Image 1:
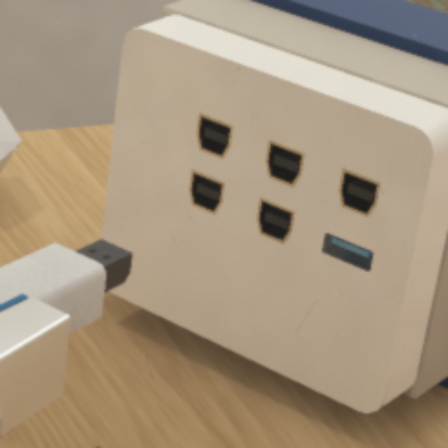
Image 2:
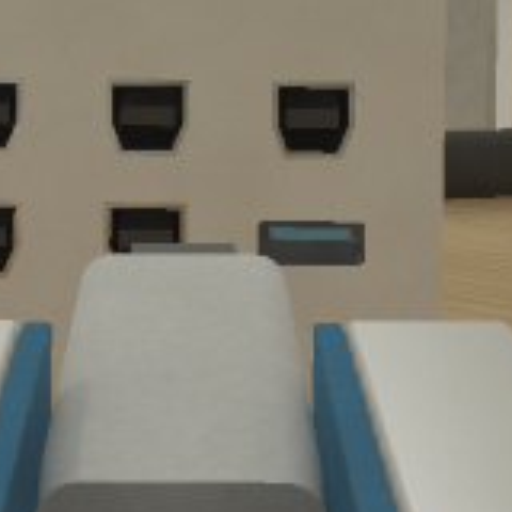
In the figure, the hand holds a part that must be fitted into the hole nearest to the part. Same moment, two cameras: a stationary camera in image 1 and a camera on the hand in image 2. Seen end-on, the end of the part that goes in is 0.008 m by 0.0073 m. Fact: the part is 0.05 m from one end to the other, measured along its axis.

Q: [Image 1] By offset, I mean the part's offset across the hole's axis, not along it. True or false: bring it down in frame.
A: False
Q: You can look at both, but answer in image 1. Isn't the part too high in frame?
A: No
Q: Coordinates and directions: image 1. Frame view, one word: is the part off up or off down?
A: down
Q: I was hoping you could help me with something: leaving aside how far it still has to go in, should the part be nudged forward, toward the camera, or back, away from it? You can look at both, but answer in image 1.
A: back
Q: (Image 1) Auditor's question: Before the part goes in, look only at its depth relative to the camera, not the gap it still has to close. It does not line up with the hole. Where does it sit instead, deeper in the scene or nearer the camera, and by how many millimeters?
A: Nearer the camera, 3.2 mm
